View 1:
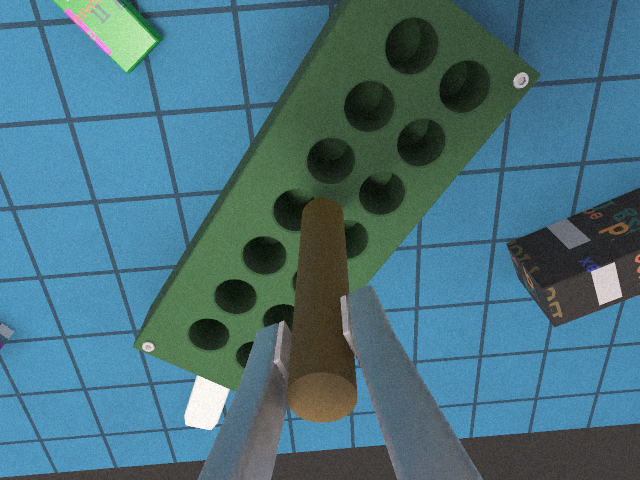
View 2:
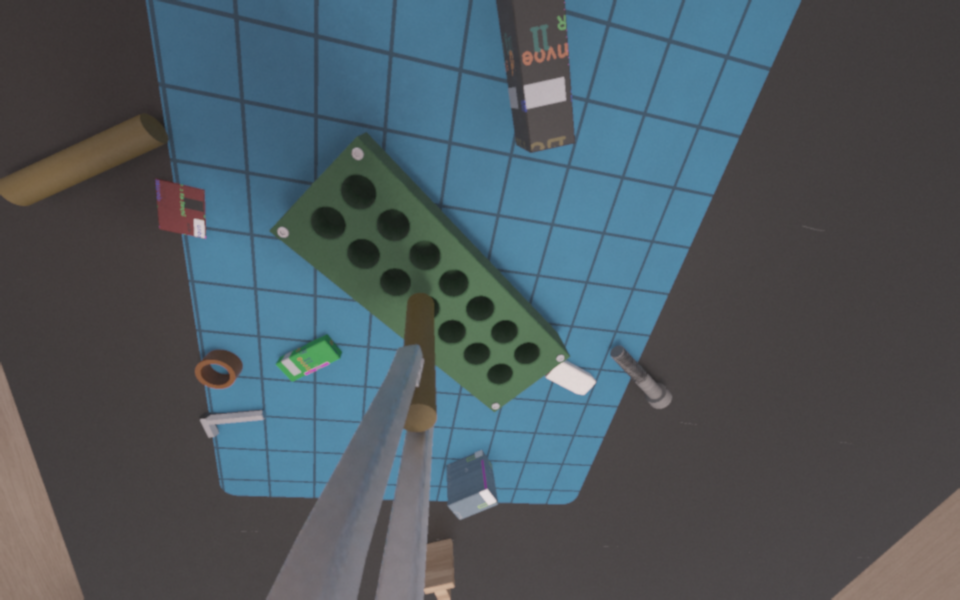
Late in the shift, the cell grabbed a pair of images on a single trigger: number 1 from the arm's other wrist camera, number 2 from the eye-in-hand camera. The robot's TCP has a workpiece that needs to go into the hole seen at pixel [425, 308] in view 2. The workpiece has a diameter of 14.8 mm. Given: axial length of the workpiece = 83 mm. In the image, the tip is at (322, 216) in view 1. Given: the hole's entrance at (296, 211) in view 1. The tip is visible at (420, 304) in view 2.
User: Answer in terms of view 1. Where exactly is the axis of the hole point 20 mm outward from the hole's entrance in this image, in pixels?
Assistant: (296, 235)
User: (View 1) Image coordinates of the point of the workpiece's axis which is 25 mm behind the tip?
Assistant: (322, 253)
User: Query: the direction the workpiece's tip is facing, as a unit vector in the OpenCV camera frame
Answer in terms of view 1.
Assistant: [0.01, -0.50, 0.87]
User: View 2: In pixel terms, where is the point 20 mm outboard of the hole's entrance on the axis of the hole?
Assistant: (424, 325)
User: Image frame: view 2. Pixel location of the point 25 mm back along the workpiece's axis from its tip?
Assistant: (419, 329)
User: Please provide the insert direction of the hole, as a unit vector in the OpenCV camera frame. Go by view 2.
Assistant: [-0.11, -0.46, 0.88]
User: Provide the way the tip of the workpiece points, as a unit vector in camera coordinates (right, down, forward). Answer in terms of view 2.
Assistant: [-0.12, -0.51, 0.85]
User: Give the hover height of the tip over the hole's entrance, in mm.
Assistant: 14
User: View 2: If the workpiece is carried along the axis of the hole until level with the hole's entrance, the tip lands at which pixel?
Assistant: (421, 293)
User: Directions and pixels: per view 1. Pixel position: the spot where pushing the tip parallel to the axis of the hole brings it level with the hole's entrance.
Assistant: (320, 201)
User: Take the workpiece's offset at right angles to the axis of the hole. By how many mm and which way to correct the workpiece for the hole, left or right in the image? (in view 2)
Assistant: 3 mm right
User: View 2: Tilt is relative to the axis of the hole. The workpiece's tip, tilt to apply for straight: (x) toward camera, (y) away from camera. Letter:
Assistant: y
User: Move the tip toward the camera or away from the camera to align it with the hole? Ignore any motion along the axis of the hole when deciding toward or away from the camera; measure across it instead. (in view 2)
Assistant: Away
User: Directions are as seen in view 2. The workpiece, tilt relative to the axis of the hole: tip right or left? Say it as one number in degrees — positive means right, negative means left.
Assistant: -1
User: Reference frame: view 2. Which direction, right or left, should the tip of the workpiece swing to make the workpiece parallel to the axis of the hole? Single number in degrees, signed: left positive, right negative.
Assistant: -1
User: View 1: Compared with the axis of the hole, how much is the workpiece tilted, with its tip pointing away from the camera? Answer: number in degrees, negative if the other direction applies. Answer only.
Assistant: -1
